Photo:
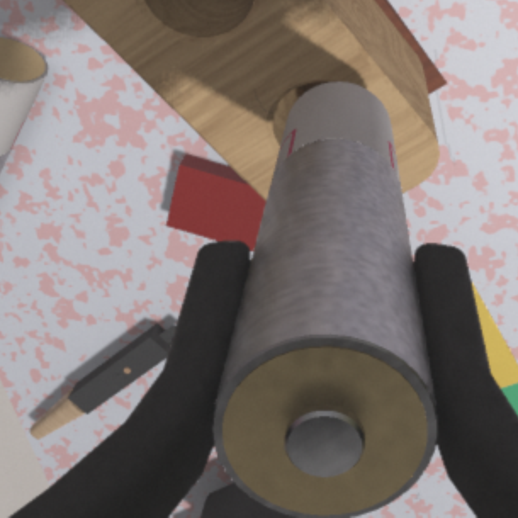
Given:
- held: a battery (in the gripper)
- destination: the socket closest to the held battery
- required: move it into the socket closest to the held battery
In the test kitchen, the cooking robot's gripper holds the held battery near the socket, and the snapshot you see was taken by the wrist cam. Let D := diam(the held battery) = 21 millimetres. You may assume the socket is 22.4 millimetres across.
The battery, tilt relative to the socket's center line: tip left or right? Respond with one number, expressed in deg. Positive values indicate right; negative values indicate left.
1
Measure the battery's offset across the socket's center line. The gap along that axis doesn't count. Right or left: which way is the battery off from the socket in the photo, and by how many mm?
Right, 3.1 mm
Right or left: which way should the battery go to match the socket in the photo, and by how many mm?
Left, 3.1 mm
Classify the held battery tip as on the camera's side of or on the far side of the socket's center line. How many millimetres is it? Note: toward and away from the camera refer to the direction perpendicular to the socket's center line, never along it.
6.4 mm to the camera's side
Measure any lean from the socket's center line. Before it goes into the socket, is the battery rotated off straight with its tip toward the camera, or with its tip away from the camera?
It's rotated with its tip away from the camera.
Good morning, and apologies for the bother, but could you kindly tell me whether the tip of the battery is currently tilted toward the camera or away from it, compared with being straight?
Away
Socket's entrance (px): [323, 129]
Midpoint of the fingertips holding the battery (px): [332, 262]
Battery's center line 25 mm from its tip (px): [335, 193]
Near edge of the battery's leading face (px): [341, 81]
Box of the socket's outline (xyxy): [271, 84, 375, 170]
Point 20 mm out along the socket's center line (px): [319, 190]
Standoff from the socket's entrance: 9.6 mm
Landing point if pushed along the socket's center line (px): [339, 105]
